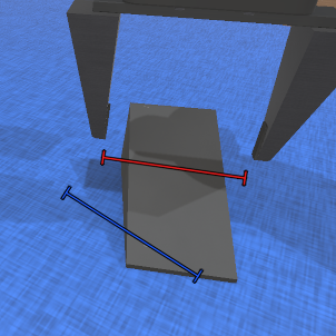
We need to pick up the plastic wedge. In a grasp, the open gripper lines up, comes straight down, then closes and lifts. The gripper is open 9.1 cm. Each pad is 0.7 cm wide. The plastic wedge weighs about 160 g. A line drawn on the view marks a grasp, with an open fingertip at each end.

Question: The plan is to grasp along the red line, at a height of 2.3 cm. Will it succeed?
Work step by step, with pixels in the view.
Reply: Open fingertips: [103, 157] and [244, 178]
Way in: clear.
The fingers overlap it by 1.3 cm from their tips.
Width at the pads: 5.9 cm
Once gripped, the pads press on it about 5° from head-on.
Weight: about 160 g
Center of mass: [169, 175], 0.1 cm horizontally from the middle of where it's gripped
The pads can hold that.
Answer: Yes.
